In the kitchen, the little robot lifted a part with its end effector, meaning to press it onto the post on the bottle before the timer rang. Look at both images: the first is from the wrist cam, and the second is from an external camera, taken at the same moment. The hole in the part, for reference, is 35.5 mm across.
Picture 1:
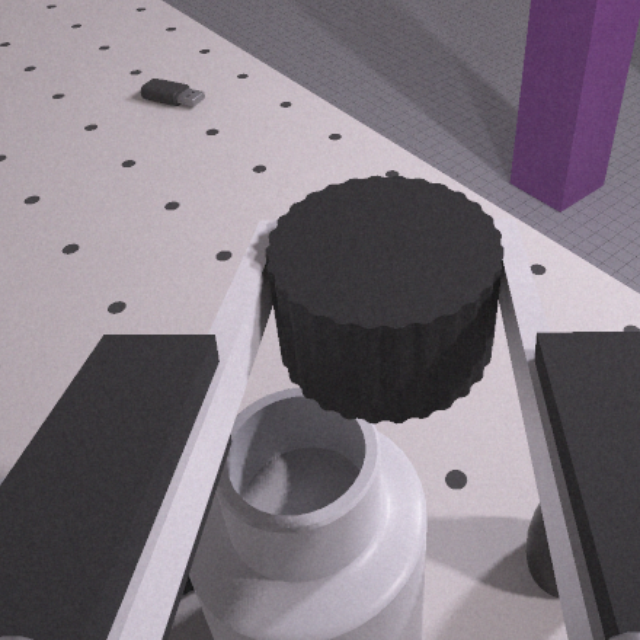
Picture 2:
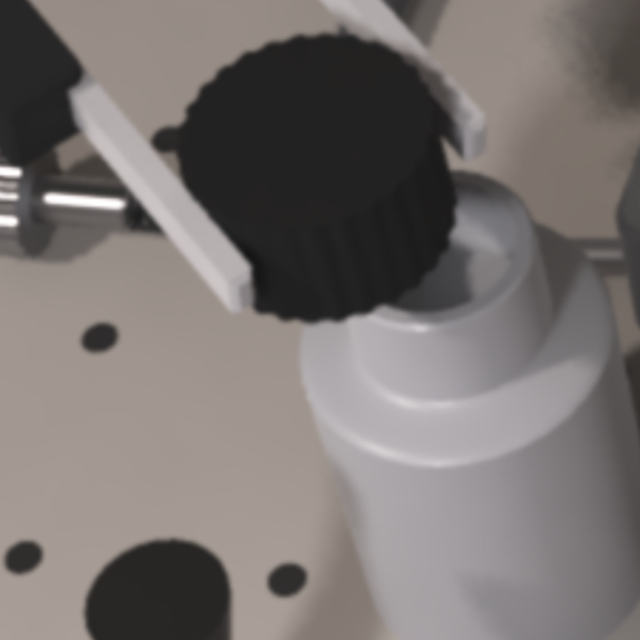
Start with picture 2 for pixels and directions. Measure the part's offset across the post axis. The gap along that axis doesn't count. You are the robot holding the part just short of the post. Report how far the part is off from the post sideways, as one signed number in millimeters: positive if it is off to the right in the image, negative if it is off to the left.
-14.3 mm

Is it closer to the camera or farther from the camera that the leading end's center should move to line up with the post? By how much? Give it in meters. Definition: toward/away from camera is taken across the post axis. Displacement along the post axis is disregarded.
farther, 0.0131 m
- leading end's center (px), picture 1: (387, 335)
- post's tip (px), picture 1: (297, 451)
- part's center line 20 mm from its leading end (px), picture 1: (385, 252)
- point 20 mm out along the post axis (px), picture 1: (287, 387)
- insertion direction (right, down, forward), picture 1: [-0.01, 0.78, 0.62]
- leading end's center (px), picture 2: (332, 223)
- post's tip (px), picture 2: (433, 245)
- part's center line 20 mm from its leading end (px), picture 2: (307, 139)
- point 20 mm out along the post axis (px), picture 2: (412, 167)
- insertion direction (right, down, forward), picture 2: [0.11, 0.68, 0.73]
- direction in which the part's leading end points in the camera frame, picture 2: [0.11, 0.68, 0.73]
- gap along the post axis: 0.0273 m
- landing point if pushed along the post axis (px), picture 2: (363, 330)
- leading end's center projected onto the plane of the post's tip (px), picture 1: (389, 425)
